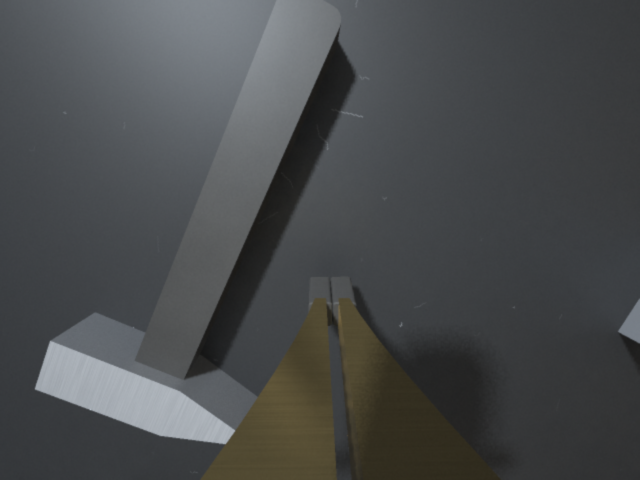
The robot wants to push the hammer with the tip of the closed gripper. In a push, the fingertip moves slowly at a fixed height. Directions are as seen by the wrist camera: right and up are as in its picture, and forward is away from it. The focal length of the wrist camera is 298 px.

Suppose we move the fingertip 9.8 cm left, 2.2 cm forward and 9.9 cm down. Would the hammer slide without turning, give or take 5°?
No.

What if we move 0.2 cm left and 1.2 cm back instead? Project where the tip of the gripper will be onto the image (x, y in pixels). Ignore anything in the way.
[325, 292]
